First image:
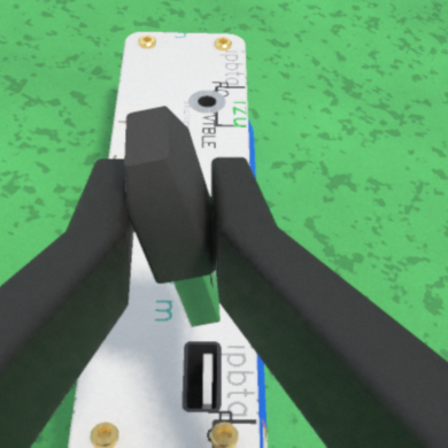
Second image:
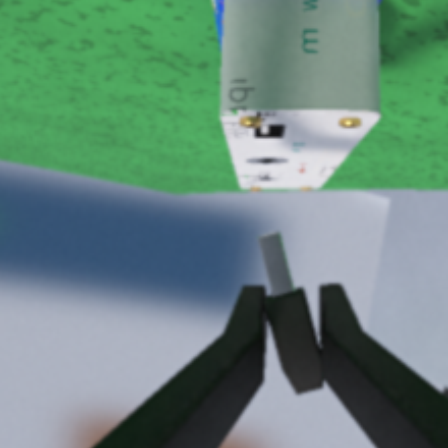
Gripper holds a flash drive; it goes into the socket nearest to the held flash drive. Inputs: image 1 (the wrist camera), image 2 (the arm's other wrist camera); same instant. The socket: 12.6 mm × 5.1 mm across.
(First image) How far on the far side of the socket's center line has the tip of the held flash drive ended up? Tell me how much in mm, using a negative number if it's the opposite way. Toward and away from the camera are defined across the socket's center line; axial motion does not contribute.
0

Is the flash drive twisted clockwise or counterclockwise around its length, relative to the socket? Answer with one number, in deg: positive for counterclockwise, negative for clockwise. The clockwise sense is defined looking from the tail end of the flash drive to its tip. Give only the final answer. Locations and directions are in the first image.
3

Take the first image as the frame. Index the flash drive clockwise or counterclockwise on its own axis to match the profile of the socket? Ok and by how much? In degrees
Clockwise, 3°

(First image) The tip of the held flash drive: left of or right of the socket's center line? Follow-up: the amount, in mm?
0 mm

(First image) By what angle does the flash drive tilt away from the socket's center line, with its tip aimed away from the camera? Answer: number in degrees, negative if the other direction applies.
1

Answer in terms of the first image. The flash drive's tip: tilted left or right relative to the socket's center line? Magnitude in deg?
Right, 14°

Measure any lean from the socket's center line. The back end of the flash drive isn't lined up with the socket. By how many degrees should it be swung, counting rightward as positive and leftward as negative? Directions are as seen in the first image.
+14°
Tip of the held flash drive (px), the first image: (204,293)
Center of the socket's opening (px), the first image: (202,375)
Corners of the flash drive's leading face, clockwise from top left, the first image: (188,265), (217,260), (221,323), (190,328)
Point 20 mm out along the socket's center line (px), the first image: (203,298)
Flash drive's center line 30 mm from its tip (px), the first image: (150,145)
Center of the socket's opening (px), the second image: (269,131)
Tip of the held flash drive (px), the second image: (269,235)
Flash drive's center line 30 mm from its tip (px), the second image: (306,377)
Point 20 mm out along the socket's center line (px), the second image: (269,229)
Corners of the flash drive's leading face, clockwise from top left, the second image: (256,236), (279,230), (280,233), (260,238)
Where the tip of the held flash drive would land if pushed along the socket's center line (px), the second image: (269,131)
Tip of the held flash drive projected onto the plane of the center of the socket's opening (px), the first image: (202,375)
